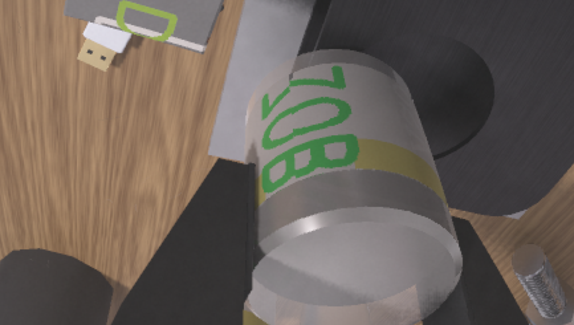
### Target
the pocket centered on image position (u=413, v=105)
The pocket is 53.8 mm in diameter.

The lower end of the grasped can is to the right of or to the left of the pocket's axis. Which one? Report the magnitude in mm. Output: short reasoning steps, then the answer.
Leading end at [330, 118], pocket at [413, 105]
Gap along the axis ≈ 5.7 mm
Pushed straight in, it lands at [329, 106]
Its miss has a component of 83.3 px to the left
Scale that way ≈ 3.17 px/mm
Offset = 83.3 / 3.17 = 26.3 mm
Final answer: Left, 26.3 mm
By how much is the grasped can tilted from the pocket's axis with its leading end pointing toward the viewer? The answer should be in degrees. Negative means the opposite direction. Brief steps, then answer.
If it were straight, the grasped can would be seen about 42° from end-on
It's seen about 38° from end-on
Its back end leans 42 - 38 = 4° toward the viewer, so its leading end points away from the viewer
Final answer: -4
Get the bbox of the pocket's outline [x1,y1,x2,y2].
[329, 33, 493, 164]
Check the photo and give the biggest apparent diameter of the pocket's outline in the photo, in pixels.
167 px
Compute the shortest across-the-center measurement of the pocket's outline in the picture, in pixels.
129 px
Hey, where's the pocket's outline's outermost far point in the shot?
[418, 163]
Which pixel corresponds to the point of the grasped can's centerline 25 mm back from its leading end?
[338, 176]
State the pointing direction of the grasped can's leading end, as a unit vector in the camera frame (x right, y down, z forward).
[0.08, -0.72, 0.69]
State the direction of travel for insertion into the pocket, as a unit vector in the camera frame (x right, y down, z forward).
[0.10, -0.76, 0.64]
